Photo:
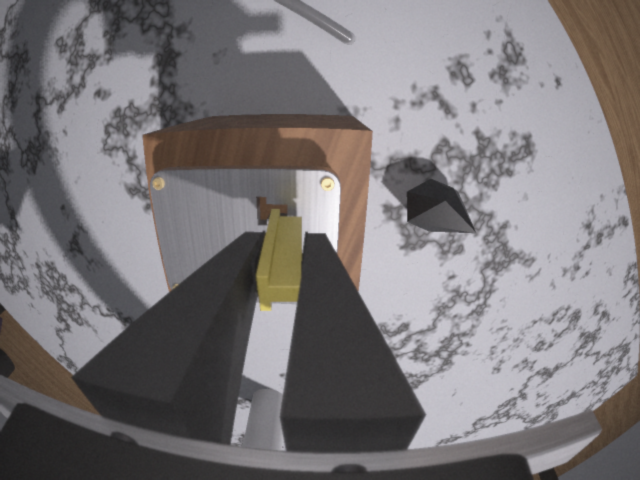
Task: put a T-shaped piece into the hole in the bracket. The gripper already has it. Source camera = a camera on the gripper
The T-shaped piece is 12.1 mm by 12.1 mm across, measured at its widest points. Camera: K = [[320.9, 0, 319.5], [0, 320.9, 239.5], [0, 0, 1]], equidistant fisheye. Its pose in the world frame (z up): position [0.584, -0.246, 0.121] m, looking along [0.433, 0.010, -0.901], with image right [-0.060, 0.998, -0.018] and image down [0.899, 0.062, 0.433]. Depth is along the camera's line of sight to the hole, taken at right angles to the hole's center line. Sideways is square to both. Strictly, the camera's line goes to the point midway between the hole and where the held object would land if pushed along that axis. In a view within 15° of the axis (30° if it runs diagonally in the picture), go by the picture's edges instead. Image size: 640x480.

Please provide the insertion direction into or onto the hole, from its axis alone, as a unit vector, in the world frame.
[0.00, 0.00, -1.00]

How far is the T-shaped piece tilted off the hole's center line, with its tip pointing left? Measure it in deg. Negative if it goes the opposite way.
4

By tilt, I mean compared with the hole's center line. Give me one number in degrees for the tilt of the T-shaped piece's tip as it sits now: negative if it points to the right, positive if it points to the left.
+4°

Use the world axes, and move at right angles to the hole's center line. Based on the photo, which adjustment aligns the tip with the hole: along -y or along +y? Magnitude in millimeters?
-y, 7.3 mm

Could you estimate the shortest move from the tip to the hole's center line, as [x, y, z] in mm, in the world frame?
[-1.8, -7.3, 0.0]
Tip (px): (287, 222)
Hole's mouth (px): (271, 211)
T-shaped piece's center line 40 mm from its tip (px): (281, 277)
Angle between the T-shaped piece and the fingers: 4°
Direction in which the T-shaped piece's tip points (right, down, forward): [-0.05, -0.46, 0.89]
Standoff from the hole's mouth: 6.7 mm
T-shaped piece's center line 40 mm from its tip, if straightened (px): (272, 274)
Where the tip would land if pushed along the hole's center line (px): (288, 216)
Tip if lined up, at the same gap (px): (269, 217)
